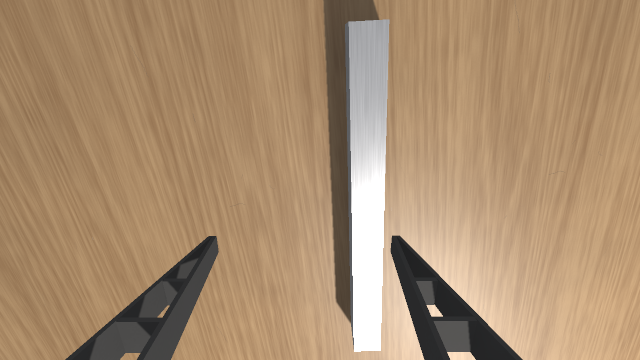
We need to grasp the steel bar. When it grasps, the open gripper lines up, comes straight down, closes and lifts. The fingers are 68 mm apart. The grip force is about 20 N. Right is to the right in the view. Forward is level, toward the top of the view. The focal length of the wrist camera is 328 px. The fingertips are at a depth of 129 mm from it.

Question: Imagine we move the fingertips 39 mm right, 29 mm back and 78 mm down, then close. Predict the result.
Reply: It's held firmly, and lifts cleanly.

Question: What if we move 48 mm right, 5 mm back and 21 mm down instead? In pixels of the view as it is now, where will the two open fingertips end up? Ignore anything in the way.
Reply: (337, 226) and (486, 226)
